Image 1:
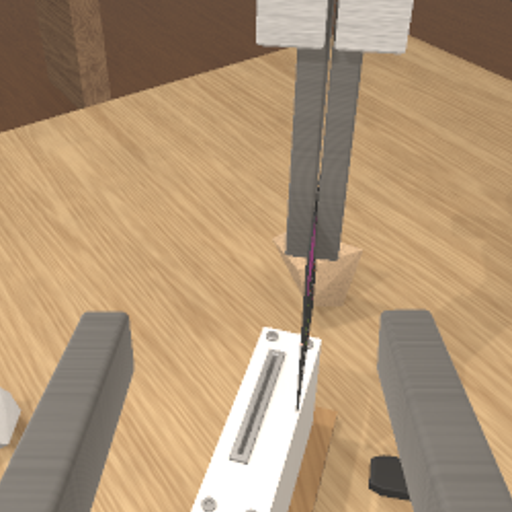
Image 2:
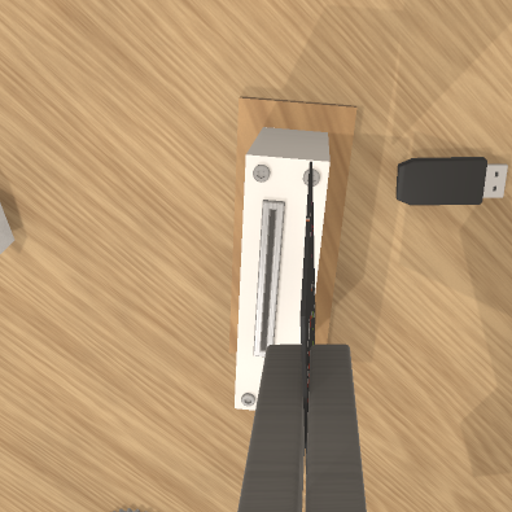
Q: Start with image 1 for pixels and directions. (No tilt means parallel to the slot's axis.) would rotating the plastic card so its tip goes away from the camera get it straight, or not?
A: no

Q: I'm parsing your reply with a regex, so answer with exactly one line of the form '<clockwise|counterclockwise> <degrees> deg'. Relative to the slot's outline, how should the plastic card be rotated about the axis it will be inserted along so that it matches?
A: clockwise 7 deg

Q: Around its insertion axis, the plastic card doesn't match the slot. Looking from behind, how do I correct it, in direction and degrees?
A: Clockwise by 7°

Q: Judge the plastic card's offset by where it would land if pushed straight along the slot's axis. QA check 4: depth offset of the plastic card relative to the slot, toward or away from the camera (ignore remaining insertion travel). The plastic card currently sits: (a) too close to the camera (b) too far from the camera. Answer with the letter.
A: b

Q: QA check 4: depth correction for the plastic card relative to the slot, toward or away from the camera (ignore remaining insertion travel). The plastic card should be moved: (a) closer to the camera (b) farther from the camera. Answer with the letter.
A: a

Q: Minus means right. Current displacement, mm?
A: -18.1 mm

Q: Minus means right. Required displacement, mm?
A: 18.1 mm

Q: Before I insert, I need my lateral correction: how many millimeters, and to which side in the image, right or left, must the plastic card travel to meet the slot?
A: 18.1 mm, left
